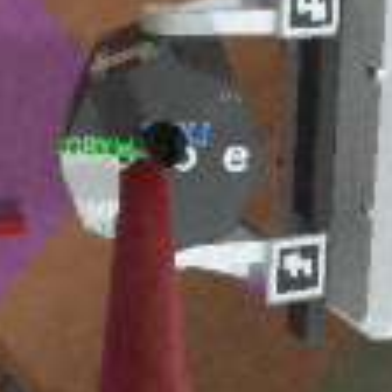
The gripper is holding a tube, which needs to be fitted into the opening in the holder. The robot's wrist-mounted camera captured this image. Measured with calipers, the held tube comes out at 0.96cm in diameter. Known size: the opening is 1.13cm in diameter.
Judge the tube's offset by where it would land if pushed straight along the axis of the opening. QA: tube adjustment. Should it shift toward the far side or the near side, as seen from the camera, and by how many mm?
Near side, 6.0 mm
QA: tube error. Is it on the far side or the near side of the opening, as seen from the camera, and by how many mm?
Far side, 6.0 mm
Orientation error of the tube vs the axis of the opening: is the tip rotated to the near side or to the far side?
far side
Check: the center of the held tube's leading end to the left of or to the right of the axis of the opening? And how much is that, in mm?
left, 4.7 mm
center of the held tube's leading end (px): [143, 179]
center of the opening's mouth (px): [162, 145]
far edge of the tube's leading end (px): [144, 201]
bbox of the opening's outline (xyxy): [137, 121, 187, 169]
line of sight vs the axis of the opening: 16.1°
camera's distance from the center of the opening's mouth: 23.8 cm
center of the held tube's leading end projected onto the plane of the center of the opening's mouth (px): [143, 172]
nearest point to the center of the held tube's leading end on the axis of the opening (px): [163, 152]
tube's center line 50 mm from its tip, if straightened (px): [144, 269]
